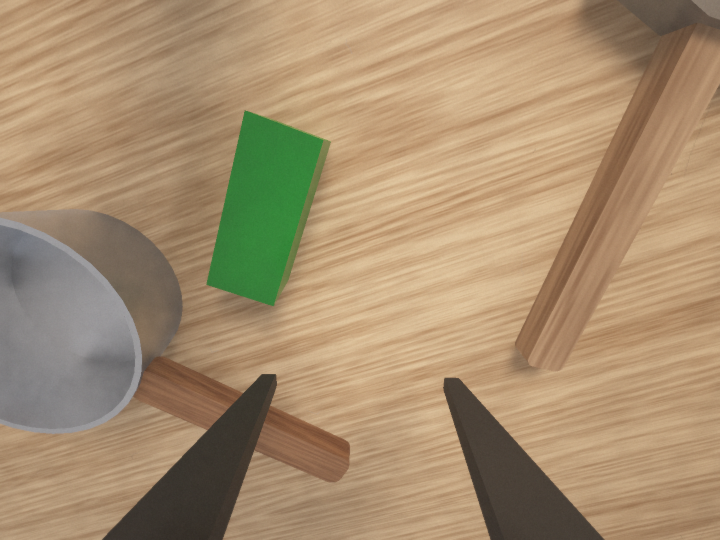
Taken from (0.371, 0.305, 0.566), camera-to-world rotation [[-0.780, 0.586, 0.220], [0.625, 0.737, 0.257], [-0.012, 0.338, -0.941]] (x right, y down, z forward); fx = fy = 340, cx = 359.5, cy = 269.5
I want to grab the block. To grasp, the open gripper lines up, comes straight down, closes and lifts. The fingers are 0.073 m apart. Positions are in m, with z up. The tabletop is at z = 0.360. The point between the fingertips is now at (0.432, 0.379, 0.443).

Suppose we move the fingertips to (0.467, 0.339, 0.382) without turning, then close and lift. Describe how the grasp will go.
The fingers miss it, and close on air.
